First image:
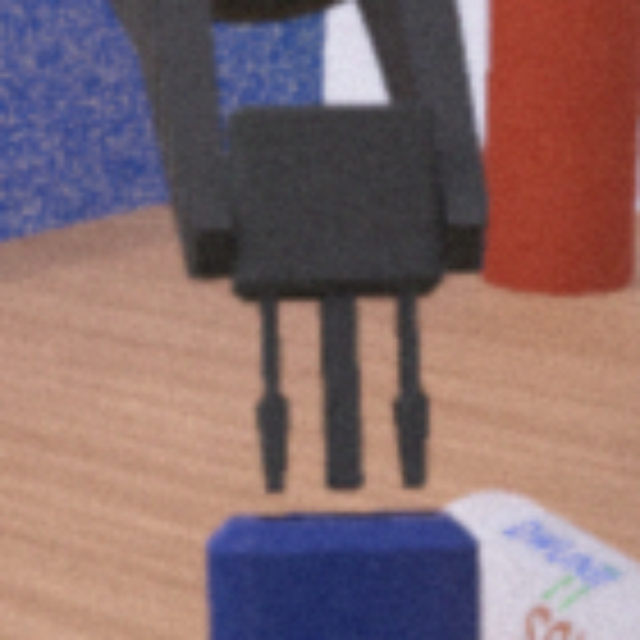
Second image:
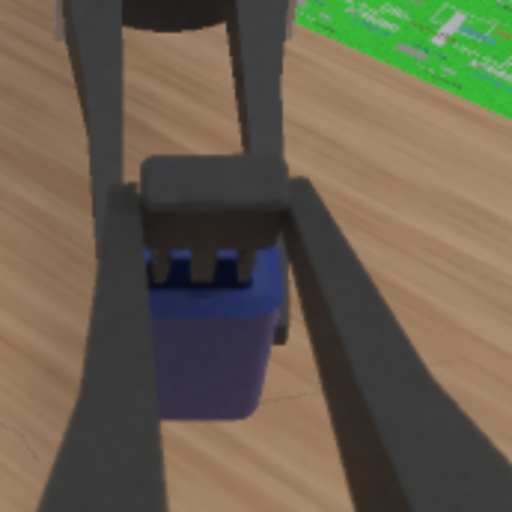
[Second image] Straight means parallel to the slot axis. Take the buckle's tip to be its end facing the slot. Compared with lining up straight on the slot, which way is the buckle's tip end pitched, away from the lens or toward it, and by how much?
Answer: Away from the lens, 8°
